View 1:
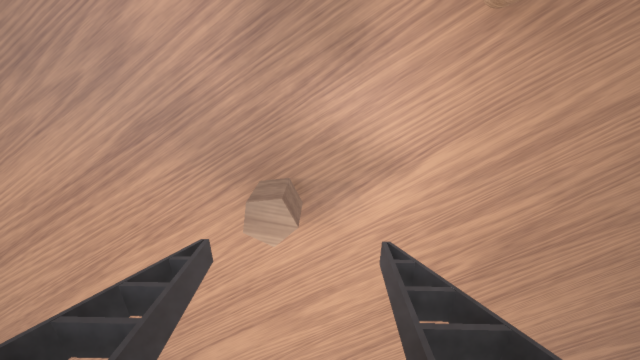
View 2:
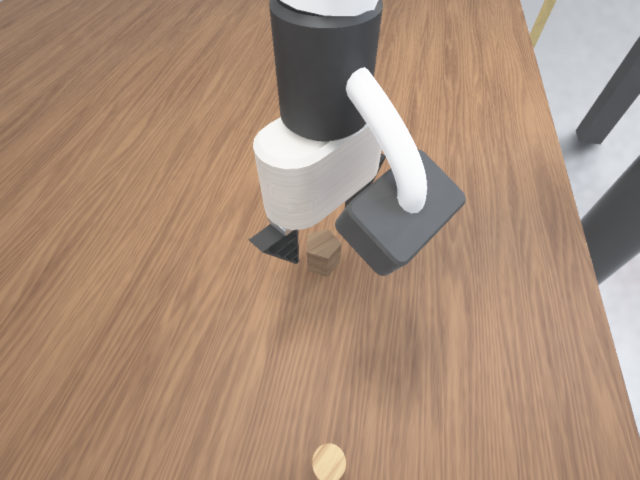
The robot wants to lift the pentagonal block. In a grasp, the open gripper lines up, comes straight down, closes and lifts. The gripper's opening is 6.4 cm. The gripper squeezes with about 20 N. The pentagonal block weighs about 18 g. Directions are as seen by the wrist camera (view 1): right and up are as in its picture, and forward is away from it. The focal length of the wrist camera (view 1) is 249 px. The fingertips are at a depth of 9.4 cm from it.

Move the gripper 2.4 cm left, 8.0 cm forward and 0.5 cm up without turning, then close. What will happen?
It's held firmly, and lifts cleanly.

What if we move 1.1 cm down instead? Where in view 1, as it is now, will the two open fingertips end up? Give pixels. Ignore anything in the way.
(211, 279) and (380, 282)

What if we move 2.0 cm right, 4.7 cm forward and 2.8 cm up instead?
(281, 177) and (395, 178)

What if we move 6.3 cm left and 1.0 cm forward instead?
(73, 243) and (224, 245)

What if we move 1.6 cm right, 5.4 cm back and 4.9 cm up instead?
(161, 42) and (563, 44)

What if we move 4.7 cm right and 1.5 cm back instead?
(339, 263) and (542, 266)

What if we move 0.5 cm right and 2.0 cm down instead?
(223, 303) and (393, 306)

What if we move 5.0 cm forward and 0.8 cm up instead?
(249, 212) and (359, 214)

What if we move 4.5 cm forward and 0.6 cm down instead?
(246, 237) and (360, 239)
